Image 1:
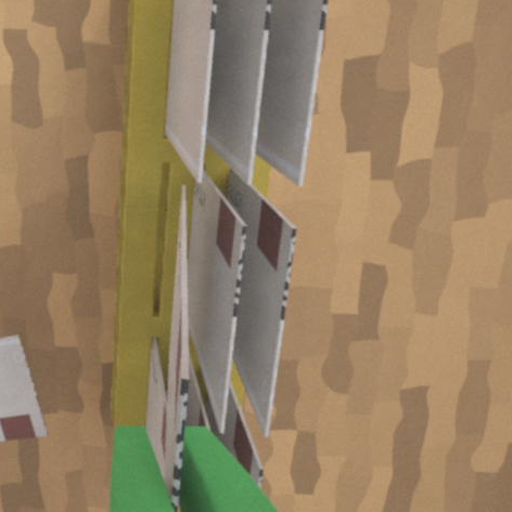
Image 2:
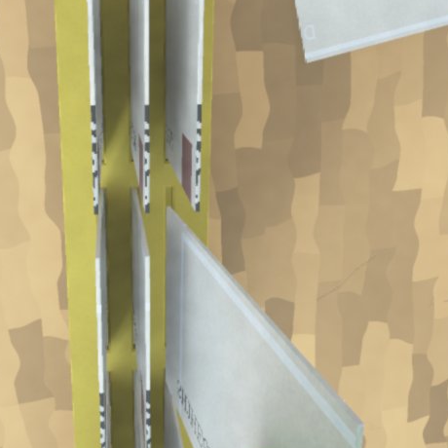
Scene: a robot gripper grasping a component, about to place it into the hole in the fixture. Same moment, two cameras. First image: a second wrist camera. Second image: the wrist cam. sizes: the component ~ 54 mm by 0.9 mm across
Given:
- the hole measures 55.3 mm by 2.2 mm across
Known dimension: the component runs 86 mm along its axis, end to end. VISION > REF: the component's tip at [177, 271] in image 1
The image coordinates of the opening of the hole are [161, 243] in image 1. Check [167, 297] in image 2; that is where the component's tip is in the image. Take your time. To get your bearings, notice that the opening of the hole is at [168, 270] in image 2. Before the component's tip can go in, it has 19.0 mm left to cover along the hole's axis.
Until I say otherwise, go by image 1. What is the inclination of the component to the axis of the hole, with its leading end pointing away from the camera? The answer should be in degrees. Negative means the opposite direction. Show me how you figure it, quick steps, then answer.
If it were straight, the component would be seen about 27° from end-on
It's seen about 25° from end-on
Its back end leans 27 - 25 = 2° towards the camera, so its leading end points away from the camera
=> 2
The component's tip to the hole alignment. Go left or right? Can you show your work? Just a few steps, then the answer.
Leading end at [177, 271], hole at [161, 243]
Gap along the axis ≈ 19.0 mm
Pushed straight in, it lands at [168, 246]
Its miss has a component of 6.5 px right
Scale that way ≈ 3.05 px/mm
Offset = 6.5 / 3.05 = 2.1 mm
=> left
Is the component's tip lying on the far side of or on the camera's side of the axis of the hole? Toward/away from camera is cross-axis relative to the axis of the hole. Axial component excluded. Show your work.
Image 1: leading end at [177, 271], hole at [161, 243]
Image 2: leading end at [167, 297], hole at [168, 270]
Let g be the gap along the axis, d the offset away from image 1's camera, and s the offset to the right in image 1
s ≈ 2.1 mm
In image 1 it looks 9.0 mm out along the axis: 0.41 g + 0.91 d - 0.01 s = 9.0
In image 2 it looks 7.0 mm out along the axis: 0.43 g - 0.9 d + 0.08 s = 7.0
Solving: g = 18.9 mm, d = 1.4 mm
=> far side
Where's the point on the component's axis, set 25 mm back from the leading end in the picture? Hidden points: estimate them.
[176, 315]
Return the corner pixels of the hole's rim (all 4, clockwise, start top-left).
[163, 164], [170, 164], [159, 317], [153, 317]
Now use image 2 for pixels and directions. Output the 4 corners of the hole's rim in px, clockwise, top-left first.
[165, 188], [172, 187], [171, 347], [164, 347]
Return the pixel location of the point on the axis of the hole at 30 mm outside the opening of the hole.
[181, 318]
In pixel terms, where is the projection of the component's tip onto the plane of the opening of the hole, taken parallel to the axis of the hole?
[160, 269]
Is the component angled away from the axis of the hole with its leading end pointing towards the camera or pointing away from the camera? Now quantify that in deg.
2° towards
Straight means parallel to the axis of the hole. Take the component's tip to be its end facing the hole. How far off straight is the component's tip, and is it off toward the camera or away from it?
2°, toward the camera
